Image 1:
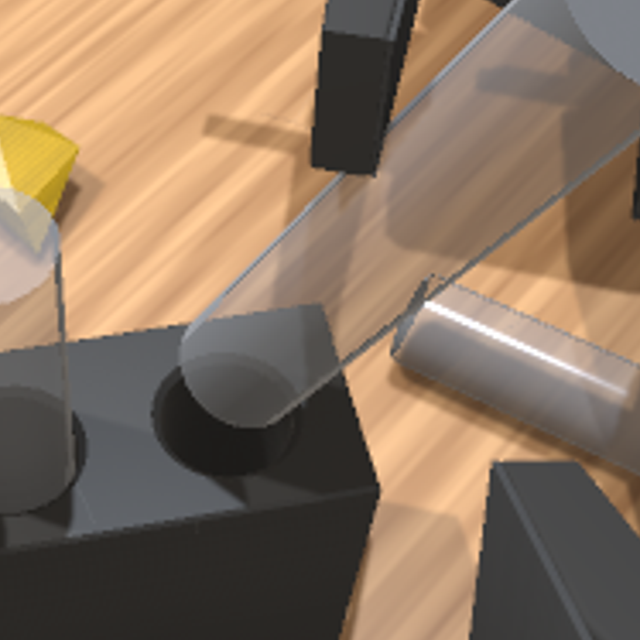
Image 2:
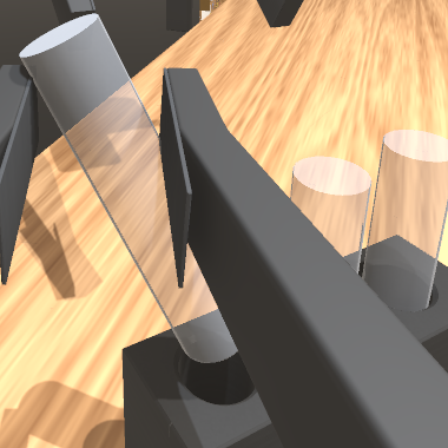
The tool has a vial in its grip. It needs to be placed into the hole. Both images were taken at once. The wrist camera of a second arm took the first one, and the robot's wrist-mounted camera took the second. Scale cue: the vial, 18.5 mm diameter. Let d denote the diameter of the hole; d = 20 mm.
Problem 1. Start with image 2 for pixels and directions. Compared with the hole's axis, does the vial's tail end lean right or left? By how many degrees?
24° left
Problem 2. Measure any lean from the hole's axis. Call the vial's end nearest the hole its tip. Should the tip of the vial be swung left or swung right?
It should be swung left.
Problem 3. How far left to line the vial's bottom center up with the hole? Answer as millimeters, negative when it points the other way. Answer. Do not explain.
-1
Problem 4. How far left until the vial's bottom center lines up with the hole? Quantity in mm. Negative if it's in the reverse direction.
-1
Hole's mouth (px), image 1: [227, 414]
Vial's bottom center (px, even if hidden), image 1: [236, 370]
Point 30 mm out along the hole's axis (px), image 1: [239, 290]
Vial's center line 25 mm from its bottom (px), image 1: [323, 292]
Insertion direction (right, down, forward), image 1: [0.00, 0.52, 0.85]
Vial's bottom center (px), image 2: [217, 333]
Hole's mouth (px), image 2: [217, 365]
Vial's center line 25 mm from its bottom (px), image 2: [176, 256]
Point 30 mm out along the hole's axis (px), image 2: [222, 270]
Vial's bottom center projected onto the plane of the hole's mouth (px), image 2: [215, 367]
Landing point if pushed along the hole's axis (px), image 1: [231, 412]
